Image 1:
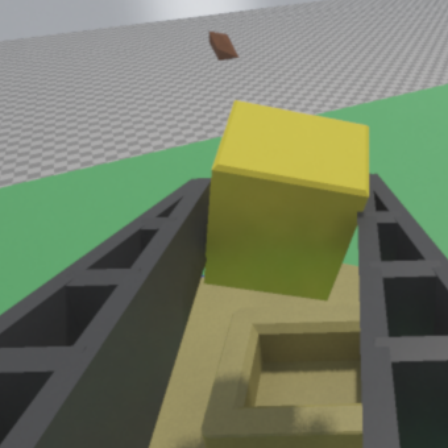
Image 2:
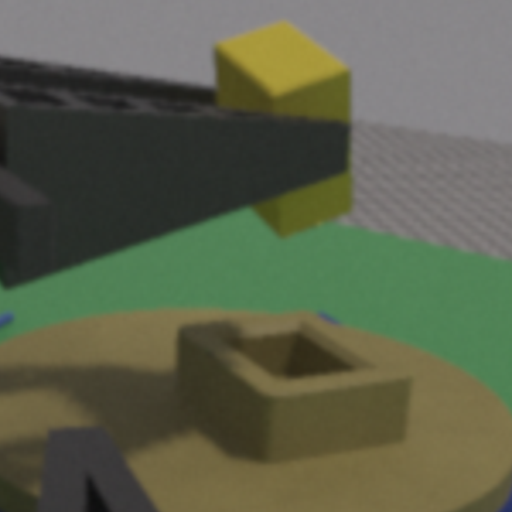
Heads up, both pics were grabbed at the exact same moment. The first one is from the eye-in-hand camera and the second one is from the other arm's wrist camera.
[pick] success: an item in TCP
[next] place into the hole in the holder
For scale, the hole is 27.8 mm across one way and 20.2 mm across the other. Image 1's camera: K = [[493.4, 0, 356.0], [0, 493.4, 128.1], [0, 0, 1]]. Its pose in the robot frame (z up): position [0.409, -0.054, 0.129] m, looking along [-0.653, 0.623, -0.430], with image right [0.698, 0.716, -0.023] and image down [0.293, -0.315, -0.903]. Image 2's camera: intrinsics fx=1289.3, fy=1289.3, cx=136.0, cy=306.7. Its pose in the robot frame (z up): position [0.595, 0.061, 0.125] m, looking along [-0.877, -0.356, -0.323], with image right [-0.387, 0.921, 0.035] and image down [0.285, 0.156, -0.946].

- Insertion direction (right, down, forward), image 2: [-0.04, 0.95, 0.32]

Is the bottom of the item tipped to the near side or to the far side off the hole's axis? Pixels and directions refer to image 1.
Far side

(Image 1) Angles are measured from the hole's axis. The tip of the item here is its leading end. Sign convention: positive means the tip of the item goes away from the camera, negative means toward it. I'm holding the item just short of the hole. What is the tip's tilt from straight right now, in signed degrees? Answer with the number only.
19.0
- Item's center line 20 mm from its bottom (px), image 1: (285, 198)
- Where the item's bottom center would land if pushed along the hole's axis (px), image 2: (276, 340)
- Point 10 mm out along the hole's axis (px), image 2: (294, 305)
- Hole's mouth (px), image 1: (308, 360)

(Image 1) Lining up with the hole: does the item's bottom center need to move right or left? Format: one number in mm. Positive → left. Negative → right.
-6

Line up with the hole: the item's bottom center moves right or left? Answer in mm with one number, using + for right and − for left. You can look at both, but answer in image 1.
6
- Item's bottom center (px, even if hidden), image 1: (272, 257)
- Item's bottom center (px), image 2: (287, 199)
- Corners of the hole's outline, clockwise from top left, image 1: (257, 329), (364, 326), (367, 397), (242, 401)
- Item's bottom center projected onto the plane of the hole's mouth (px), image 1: (285, 362)
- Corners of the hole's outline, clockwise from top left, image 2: (220, 332), (298, 323), (365, 365), (282, 377)
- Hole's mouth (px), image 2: (290, 348)
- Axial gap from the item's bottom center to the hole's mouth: 32 mm

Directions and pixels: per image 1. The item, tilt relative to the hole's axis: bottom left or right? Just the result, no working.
Left

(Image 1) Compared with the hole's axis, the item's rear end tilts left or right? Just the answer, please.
Right
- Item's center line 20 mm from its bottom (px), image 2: (282, 118)
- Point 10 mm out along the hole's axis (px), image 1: (305, 330)

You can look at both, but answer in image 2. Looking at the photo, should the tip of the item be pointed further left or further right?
It should be pointed further left.
